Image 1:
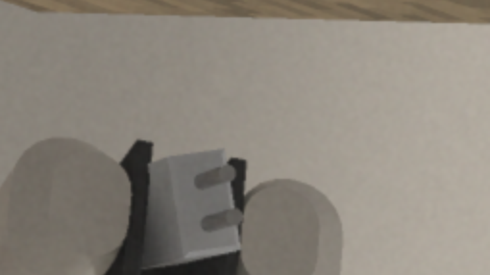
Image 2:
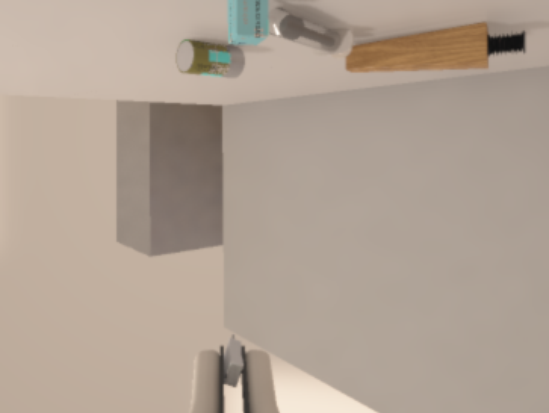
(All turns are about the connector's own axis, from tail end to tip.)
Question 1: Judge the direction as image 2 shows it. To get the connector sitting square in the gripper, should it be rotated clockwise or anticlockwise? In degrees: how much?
anticlockwise, 18 deg

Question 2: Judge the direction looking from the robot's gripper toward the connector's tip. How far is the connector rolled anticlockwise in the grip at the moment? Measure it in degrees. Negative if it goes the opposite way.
-18

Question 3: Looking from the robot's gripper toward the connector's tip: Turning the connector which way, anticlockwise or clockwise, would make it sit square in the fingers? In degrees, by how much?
anticlockwise, 18 deg
